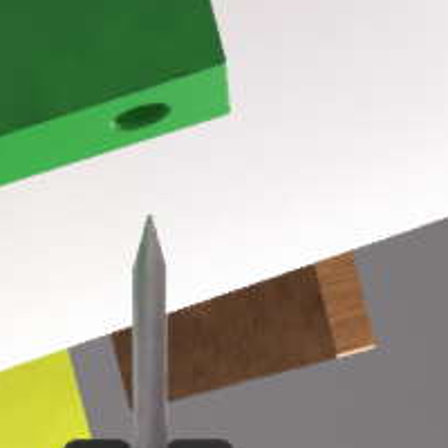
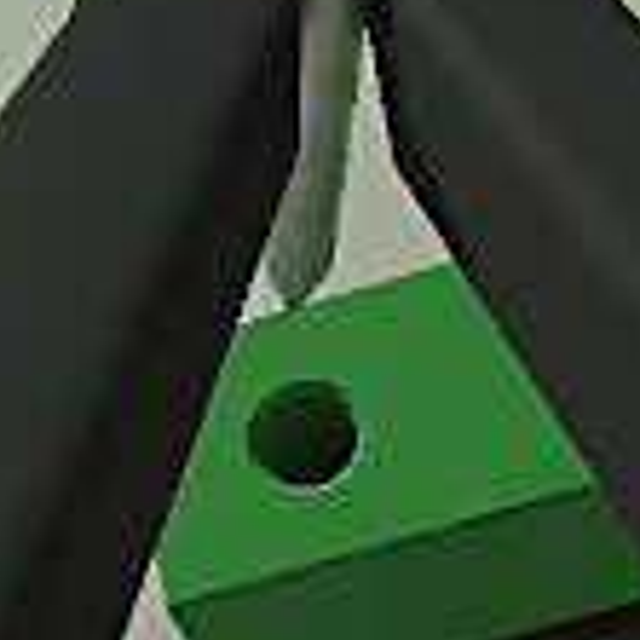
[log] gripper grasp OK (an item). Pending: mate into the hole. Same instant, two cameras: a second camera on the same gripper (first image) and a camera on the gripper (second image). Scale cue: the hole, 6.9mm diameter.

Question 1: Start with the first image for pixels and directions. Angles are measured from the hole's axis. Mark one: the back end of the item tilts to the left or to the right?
left
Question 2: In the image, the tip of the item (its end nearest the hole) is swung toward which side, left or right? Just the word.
right
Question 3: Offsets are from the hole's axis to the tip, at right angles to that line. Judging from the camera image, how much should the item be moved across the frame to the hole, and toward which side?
2 mm toward the right
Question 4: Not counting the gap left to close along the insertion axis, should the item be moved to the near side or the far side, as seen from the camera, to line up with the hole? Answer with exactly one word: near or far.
near
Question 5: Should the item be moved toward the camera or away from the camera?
toward the camera
